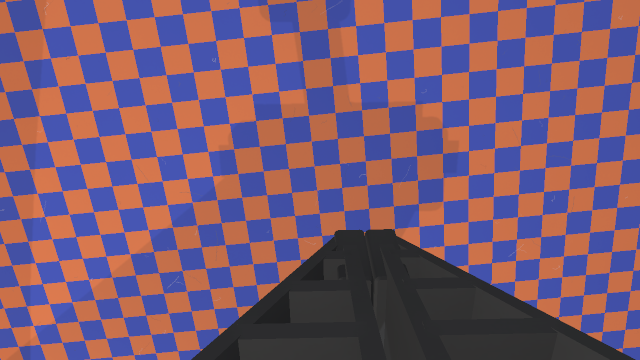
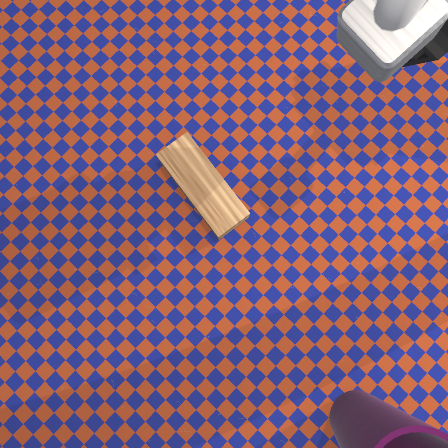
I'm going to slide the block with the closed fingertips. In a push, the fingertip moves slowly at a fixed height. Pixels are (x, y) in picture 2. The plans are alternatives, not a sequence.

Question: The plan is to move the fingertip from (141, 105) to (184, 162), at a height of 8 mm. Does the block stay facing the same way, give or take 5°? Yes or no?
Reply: Yes

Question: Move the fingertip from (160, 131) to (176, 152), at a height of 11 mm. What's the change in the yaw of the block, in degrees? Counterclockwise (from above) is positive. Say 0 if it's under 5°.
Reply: 0

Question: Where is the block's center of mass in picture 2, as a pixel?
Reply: (203, 186)

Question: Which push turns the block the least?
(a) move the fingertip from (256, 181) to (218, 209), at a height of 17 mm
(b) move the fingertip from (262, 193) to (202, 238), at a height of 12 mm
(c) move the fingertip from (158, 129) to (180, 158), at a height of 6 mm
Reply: (c)

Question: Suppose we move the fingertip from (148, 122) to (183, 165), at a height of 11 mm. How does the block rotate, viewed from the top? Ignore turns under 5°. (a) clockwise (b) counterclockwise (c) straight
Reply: c

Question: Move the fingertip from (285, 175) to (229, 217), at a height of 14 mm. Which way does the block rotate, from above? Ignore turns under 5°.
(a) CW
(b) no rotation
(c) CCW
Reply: a

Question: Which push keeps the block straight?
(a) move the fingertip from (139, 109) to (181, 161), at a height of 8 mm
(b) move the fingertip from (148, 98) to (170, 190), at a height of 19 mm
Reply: (a)
